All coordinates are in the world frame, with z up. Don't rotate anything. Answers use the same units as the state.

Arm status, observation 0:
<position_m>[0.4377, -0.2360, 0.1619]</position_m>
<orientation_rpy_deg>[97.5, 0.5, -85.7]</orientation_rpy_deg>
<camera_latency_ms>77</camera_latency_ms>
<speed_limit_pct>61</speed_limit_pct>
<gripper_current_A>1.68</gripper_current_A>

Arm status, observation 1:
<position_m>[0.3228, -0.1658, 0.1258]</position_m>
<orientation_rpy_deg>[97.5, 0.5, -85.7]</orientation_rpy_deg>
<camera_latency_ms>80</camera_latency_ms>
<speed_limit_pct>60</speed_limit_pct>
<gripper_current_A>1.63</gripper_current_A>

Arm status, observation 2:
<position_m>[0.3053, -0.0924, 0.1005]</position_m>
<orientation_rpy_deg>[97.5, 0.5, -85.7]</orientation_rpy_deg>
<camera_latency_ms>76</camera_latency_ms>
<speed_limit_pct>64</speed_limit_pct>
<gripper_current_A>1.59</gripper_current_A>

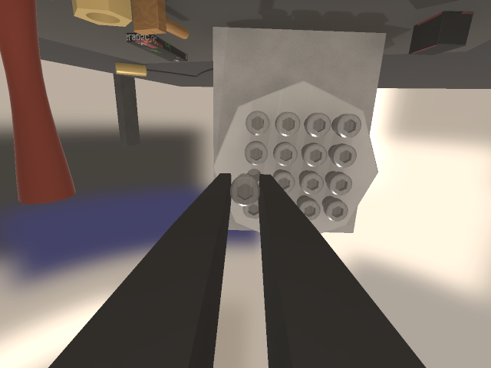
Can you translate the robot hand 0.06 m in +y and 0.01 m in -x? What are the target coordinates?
[0.2953, -0.0324, 0.1005]
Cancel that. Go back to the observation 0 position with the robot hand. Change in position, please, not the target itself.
[0.1324, -0.1436, 0.0614]
